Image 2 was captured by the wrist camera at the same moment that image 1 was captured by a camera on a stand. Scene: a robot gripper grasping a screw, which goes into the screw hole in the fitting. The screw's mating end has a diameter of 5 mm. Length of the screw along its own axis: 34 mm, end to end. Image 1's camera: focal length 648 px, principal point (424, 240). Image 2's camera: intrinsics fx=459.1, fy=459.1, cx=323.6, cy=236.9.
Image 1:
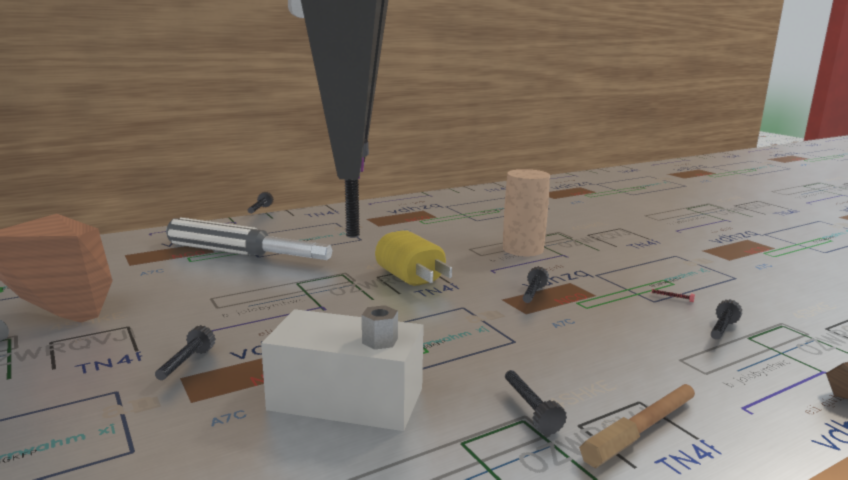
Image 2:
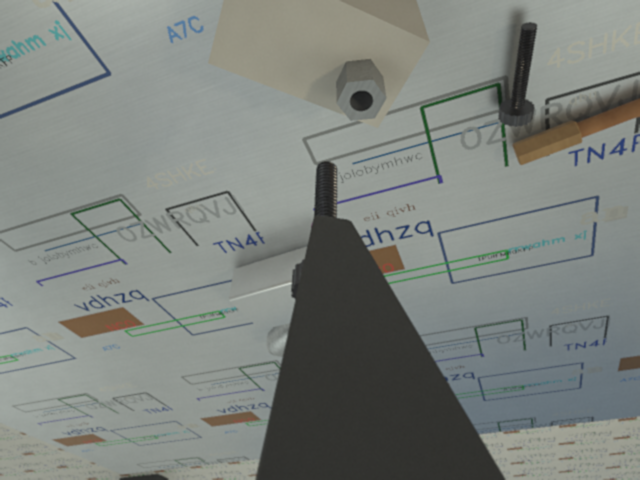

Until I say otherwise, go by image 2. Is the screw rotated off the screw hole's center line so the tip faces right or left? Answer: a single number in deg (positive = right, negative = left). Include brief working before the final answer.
Tip at (326, 168)
10 mm back along its center line: (325, 200)
If it were straight, that would be at (326, 198)
The difference has a component of 0.7 px left
At about 4.64 px/mm, that's 0.7 / 4.64 = 0.2 mm
Its back end leans asin(0.2 / 10) = 1° that way, so its tip points right
Answer: +1
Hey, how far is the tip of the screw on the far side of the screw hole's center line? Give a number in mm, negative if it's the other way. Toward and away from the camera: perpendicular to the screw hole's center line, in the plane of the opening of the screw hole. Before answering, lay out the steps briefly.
Image 2: tip at (326, 168), screw hole at (361, 101)
Image 1: tip at (352, 235), screw hole at (379, 312)
Let g be the gap along the axis, d the offset away from image 2's camera, and s the offset to the right in image 2
s ≈ -9.3 mm
In image 2 it looks 13.9 mm out along the axis: 0.52 g + 0.85 d + 0.06 s = 13.9
In image 1 it looks 27.1 mm out along the axis: 0.9 g - 0.42 d + 0.08 s = 27.1
Solving: g = 30.2 mm, d = -1.5 mm
Answer: -1.5
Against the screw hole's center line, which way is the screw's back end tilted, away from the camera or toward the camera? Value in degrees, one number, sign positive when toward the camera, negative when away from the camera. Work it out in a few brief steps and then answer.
Tip at (326, 168)
10 mm back along its center line: (325, 200)
If it were straight, that would be at (326, 198)
The difference has a component of 2.0 px away from the camera
At about 3.42 px/mm, that's 2.0 / 3.42 = 0.6 mm
Its back end leans asin(0.6 / 10) = 3° that way, so its tip points toward the camera
Answer: -3
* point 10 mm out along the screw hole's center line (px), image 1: (379, 287)
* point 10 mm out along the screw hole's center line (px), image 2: (363, 121)
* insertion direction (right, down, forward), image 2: [0.01, -0.74, 0.67]
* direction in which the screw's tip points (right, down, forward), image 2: [0.02, -0.78, 0.63]
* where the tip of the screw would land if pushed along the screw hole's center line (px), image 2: (327, 98)
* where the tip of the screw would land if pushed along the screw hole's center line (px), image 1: (354, 313)
